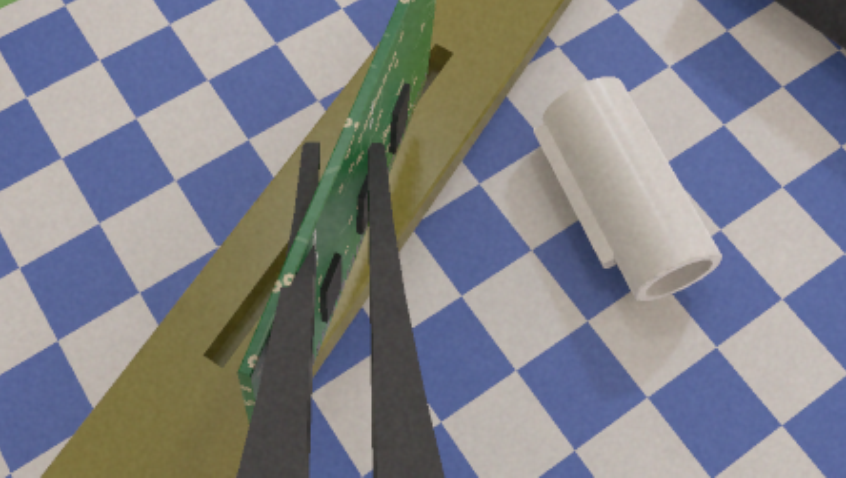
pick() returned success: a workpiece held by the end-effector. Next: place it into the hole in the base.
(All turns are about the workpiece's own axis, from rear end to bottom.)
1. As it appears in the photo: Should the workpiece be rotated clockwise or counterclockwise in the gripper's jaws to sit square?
counterclockwise

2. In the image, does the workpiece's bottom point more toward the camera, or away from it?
away
